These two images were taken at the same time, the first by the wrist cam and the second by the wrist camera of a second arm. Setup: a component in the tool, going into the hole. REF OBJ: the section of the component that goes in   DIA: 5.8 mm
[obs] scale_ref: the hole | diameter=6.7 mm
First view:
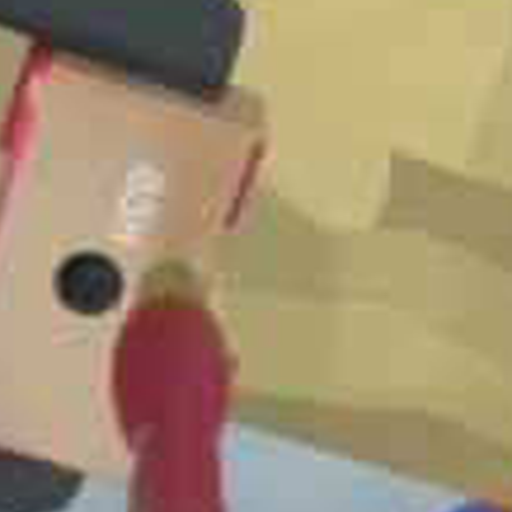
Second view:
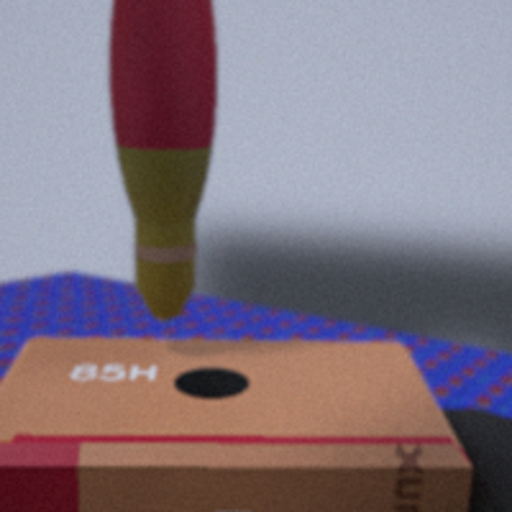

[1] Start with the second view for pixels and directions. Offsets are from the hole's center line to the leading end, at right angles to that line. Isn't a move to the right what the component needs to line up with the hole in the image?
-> Yes
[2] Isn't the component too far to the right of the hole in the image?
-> No
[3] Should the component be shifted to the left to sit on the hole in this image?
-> No
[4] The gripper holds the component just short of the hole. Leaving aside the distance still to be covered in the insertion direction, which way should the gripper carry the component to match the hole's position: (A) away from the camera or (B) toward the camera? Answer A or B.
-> B
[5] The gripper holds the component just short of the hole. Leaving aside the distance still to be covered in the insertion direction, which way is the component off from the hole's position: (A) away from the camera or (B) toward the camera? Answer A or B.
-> A
